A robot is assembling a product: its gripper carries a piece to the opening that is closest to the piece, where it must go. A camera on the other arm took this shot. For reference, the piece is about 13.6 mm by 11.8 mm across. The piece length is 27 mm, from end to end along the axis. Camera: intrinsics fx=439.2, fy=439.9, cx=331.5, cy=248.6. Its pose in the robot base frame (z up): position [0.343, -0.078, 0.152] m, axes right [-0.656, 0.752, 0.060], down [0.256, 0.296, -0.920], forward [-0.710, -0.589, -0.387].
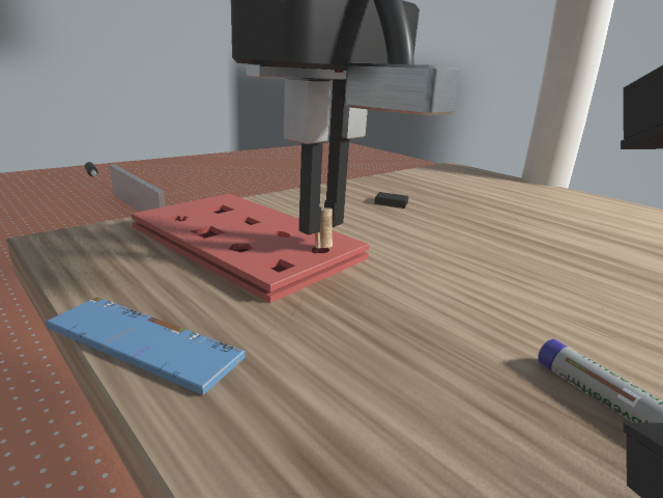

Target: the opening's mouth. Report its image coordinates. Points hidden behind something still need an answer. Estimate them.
x=320, y=249
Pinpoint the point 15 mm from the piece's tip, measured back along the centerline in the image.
x=323, y=225
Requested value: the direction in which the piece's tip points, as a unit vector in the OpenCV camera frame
[0.02, 0.97, 0.23]
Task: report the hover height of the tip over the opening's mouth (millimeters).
2.2
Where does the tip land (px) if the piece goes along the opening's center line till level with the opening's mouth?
x=324, y=249
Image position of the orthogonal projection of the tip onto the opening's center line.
x=320, y=246
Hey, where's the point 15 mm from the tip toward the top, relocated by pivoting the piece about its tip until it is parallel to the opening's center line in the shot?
x=325, y=226
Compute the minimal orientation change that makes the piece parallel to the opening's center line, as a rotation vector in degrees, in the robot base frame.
[-10, 5, 0]
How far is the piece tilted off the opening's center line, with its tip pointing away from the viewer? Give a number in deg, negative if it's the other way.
-10
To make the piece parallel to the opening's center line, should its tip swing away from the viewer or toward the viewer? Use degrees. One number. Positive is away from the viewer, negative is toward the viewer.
10
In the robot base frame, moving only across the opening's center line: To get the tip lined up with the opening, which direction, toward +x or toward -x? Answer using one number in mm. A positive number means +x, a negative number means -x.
2.5
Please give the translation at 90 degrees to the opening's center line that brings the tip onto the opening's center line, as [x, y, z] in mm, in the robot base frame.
[2.5, -1.1, 0.0]
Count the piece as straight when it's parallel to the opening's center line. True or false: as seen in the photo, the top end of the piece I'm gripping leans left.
True
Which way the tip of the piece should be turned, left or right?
It should be turned to the left.
